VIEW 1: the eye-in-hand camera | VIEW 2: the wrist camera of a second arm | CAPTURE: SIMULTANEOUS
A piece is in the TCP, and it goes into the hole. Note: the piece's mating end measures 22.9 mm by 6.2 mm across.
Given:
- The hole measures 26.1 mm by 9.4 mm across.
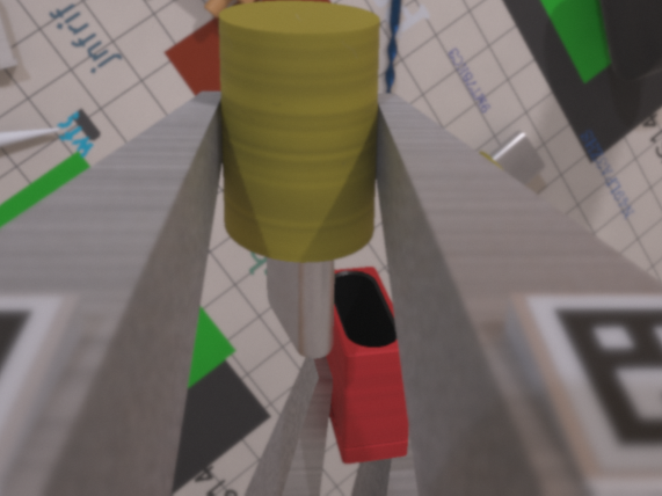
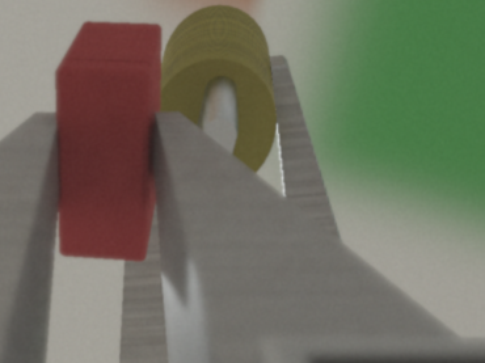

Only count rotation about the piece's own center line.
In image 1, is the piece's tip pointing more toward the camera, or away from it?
Away

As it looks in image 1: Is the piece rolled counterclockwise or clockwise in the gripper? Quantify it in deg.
Counterclockwise, 19°

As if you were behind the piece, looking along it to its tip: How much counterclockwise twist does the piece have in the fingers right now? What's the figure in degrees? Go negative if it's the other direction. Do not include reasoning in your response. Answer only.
19

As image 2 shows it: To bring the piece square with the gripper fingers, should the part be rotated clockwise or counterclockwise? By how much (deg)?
Counterclockwise, 19°
